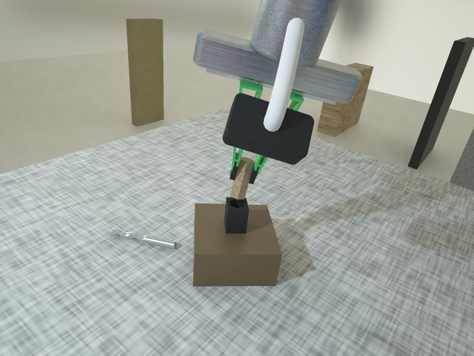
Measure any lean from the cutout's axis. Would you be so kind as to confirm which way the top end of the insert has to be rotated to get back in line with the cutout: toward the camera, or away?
Toward

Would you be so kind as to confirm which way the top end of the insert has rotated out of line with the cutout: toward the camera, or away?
Away

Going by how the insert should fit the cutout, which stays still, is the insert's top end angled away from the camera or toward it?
The top end is angled 9.3 degrees away from the camera.

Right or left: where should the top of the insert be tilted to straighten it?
left

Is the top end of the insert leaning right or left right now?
Right
